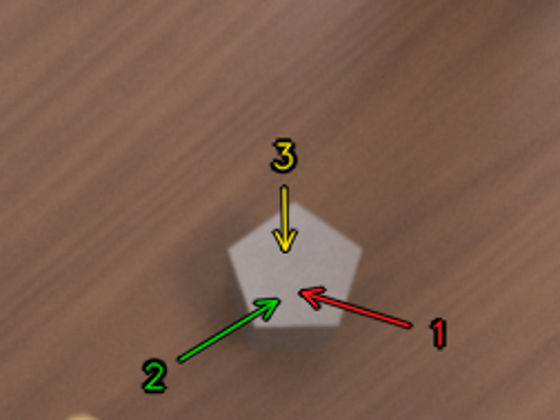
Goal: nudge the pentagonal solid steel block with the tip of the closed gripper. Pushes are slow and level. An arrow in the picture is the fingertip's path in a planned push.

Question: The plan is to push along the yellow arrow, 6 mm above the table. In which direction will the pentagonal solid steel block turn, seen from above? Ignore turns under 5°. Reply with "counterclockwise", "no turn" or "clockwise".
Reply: no turn
